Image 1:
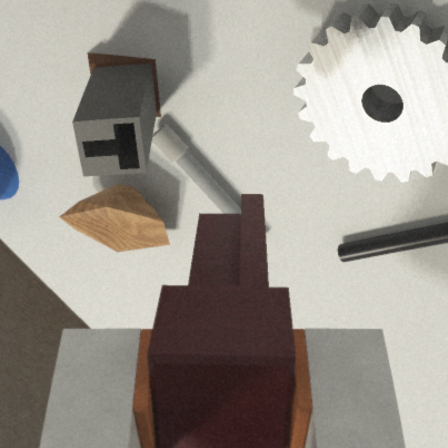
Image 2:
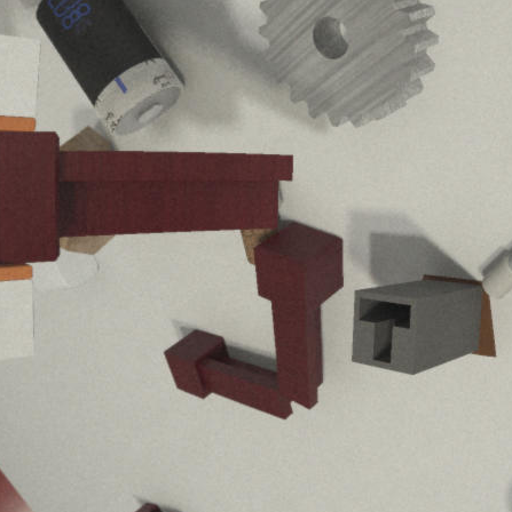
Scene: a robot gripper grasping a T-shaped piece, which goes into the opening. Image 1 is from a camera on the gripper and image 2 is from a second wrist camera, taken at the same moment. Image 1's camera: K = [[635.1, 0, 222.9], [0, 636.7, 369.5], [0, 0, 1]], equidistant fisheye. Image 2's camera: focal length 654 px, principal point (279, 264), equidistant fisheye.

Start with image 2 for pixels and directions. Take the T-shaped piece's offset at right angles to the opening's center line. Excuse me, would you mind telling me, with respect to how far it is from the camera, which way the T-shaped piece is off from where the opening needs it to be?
Too near the camera
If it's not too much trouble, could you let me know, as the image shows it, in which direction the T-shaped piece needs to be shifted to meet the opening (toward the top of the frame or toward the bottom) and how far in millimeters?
Toward the bottom of the frame, 37 mm
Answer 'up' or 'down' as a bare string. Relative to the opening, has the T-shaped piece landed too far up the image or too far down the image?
up
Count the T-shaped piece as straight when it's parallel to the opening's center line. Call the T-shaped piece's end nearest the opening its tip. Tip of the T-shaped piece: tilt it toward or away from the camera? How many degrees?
Away, 14°
